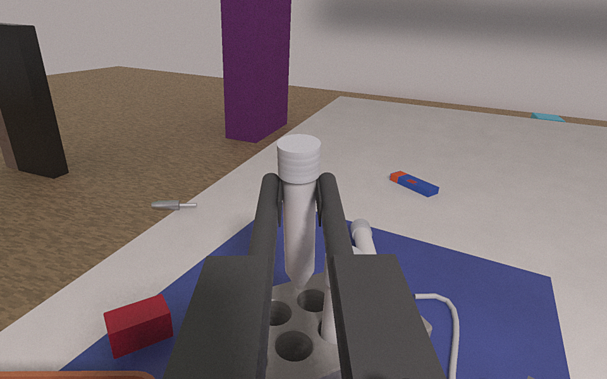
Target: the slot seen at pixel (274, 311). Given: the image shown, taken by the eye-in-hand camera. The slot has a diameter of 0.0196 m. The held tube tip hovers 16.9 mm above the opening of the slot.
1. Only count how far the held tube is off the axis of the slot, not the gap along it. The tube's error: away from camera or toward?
Away from the camera.
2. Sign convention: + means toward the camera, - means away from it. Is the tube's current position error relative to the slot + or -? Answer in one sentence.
The error is -.
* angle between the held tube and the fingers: 84 degrees
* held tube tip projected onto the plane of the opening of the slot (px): (298, 310)
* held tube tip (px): (299, 287)
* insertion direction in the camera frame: [-0.05, 0.90, 0.42]
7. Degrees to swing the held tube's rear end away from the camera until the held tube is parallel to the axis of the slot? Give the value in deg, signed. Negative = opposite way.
7
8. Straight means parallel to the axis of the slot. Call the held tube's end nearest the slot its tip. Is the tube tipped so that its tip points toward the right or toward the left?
Its tip points toward the right.
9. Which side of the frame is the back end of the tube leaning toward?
Left
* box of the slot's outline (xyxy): [257, 299, 291, 324]
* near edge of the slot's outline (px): (273, 324)
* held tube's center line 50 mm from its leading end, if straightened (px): (304, 206)
